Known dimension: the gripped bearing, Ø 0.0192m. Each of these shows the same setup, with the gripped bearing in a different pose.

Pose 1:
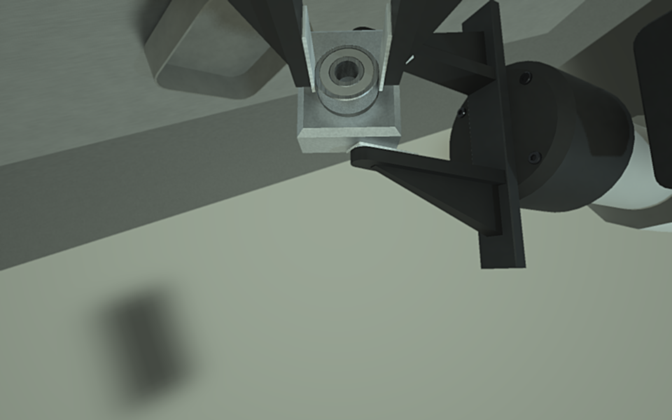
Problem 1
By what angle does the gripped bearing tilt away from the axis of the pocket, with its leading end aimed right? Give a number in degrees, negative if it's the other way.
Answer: 3
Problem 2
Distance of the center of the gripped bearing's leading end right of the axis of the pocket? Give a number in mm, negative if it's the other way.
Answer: 0.0
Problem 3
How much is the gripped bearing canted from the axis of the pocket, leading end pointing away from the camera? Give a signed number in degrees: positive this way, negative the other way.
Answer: -4
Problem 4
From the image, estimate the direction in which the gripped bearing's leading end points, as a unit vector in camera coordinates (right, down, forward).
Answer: [0.10, 0.26, 0.96]

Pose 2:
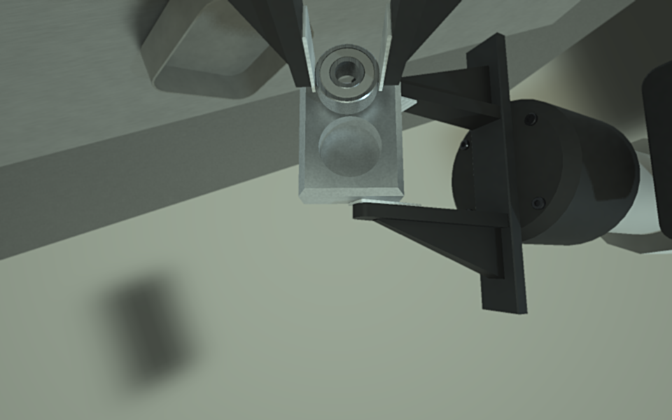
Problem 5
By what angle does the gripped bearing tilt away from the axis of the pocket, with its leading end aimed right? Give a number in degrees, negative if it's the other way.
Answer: 0
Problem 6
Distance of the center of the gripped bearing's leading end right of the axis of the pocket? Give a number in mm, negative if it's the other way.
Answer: -1.0
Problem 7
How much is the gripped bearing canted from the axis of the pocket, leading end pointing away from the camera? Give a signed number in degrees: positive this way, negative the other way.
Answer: -2
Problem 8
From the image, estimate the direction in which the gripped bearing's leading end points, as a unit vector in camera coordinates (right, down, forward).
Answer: [0.04, 0.19, 0.98]

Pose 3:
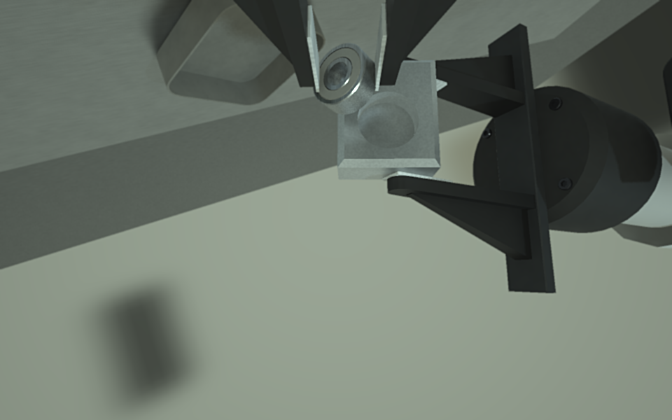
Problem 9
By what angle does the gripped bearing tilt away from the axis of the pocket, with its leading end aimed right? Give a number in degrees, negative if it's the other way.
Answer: 33
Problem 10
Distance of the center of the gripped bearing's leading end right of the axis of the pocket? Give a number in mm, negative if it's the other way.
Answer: -13.0
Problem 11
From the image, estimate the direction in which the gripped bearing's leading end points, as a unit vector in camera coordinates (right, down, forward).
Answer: [0.58, 0.17, 0.80]

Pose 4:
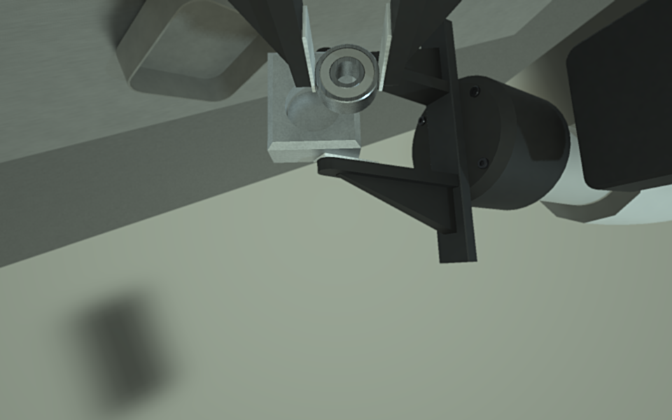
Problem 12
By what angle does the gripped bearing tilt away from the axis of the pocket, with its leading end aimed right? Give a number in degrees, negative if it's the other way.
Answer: 3
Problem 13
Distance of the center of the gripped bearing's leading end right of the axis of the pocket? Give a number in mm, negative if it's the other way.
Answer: 11.5
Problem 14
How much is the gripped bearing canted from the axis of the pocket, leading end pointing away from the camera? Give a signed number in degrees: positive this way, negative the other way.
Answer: 0
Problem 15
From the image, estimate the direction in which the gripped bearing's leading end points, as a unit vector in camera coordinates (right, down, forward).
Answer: [0.04, 0.19, 0.98]

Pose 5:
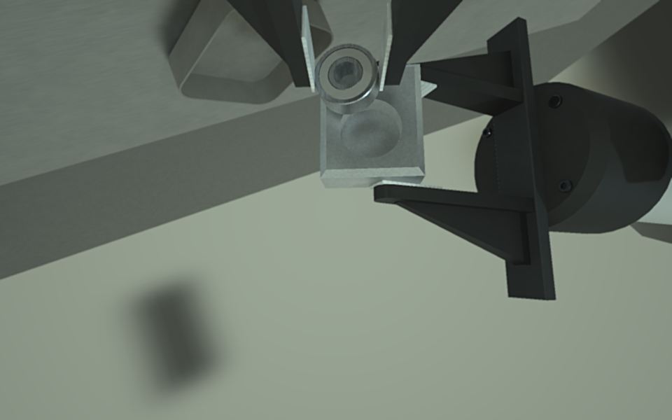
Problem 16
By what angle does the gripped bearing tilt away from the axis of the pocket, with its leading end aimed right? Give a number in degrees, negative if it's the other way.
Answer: 6
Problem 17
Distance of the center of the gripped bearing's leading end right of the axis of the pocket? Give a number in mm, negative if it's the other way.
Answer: -5.8
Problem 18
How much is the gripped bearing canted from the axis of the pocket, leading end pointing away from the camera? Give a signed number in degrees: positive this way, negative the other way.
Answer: 2
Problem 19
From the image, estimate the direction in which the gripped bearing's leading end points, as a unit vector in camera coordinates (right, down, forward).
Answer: [0.20, 0.13, 0.97]

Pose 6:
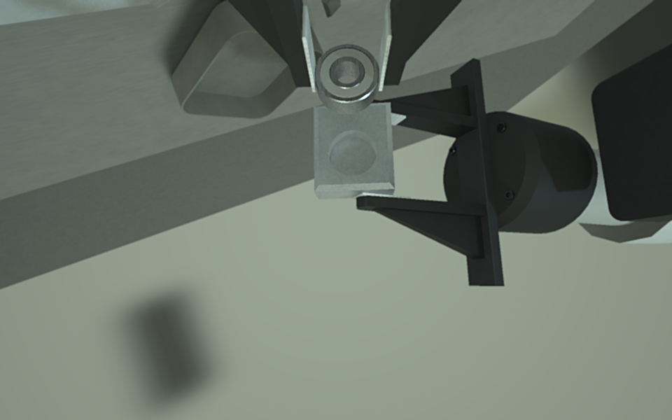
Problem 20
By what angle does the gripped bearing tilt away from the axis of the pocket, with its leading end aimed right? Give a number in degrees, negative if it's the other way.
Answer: -3
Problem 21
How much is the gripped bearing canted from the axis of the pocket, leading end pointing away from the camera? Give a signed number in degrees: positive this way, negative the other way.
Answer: 0
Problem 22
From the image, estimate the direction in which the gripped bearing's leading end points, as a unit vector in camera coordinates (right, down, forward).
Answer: [0.04, 0.19, 0.98]

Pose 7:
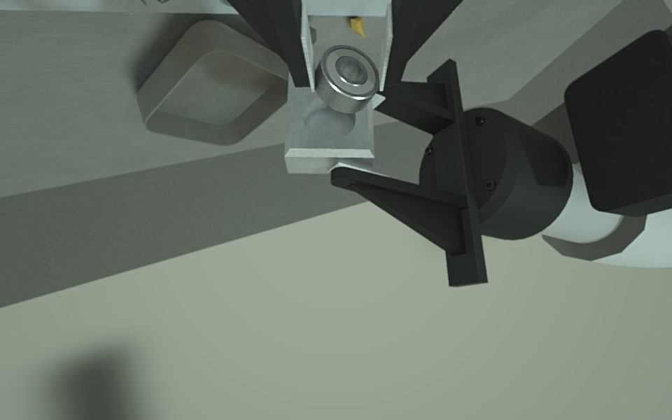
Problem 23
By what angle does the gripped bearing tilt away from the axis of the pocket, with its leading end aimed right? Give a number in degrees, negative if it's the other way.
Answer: -20
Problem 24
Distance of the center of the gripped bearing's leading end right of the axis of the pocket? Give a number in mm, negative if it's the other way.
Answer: 3.9
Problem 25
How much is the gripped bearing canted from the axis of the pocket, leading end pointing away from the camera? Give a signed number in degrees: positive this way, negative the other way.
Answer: -2
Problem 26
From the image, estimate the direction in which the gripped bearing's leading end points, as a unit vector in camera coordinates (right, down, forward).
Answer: [-0.37, 0.33, 0.87]

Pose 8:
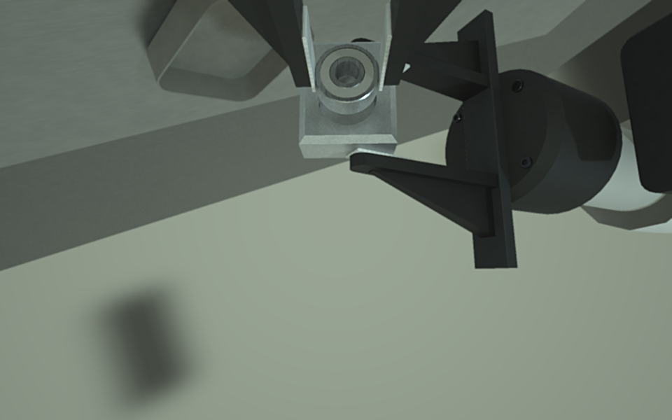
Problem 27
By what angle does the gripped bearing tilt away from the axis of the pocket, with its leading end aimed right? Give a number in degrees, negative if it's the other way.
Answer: 0
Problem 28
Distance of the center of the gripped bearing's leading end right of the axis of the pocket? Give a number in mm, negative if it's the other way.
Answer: 0.0
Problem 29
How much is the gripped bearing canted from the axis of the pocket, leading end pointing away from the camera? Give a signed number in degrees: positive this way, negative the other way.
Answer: 0
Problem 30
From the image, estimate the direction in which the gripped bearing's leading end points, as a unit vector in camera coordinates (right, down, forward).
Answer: [0.04, 0.19, 0.98]
